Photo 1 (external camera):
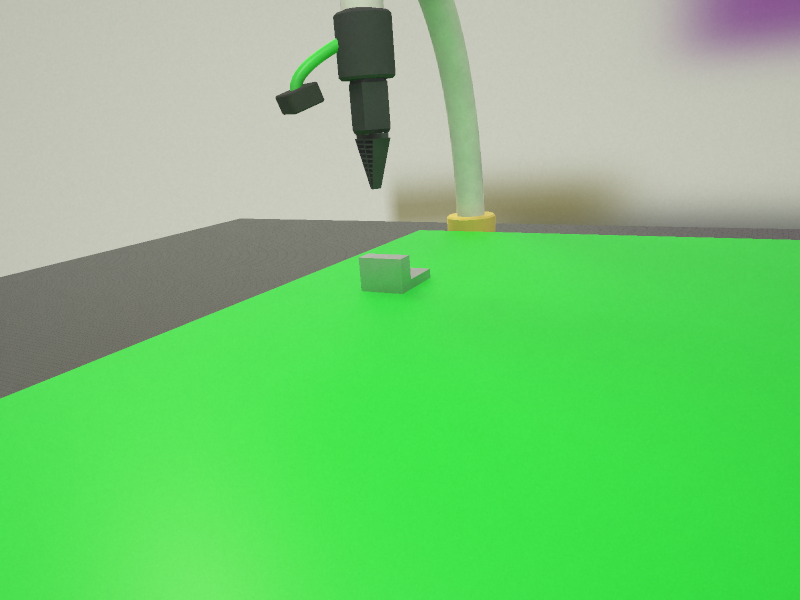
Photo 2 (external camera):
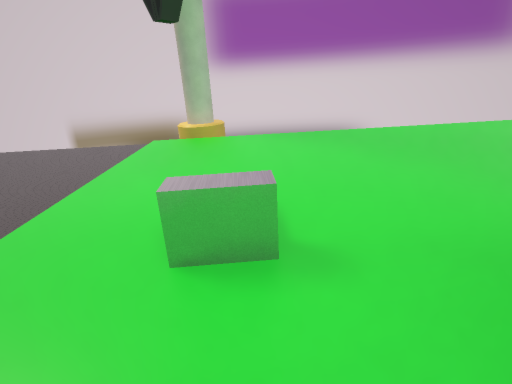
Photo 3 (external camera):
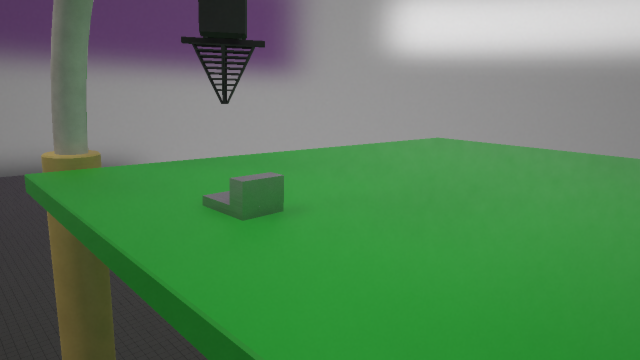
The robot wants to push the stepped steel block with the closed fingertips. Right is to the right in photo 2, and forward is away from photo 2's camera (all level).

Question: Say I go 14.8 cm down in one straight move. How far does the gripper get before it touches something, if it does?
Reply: About 11.0 cm
